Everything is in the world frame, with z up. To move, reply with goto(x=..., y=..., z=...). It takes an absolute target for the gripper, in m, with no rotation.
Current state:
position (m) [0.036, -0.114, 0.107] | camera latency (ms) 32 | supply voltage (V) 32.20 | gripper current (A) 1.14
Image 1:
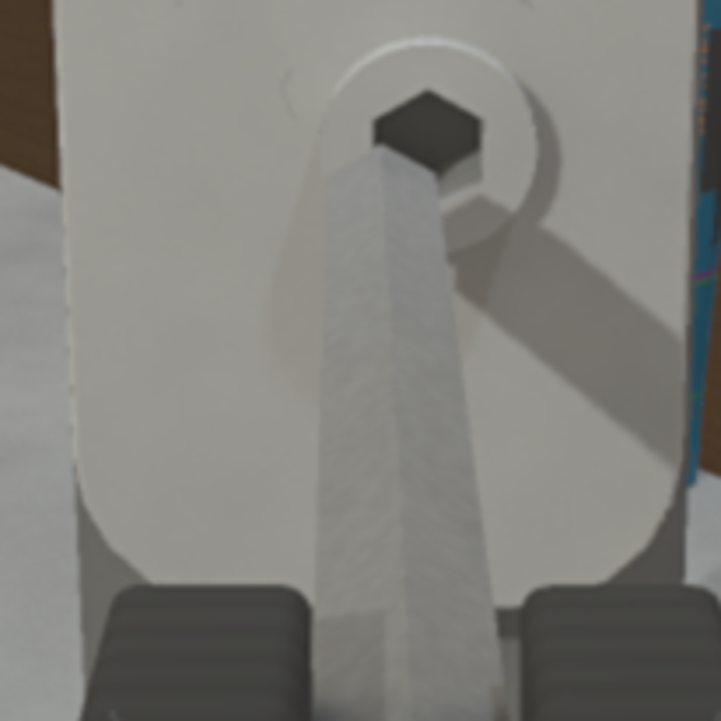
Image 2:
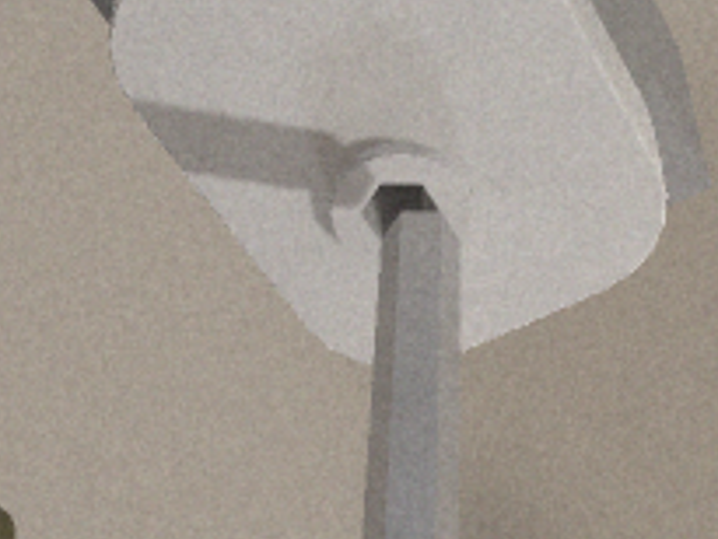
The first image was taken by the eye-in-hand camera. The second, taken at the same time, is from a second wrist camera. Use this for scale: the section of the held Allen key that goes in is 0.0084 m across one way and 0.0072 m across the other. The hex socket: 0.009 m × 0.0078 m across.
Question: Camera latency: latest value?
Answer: 32 ms
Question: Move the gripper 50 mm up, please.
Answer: goto(x=0.036, y=-0.114, z=0.157)
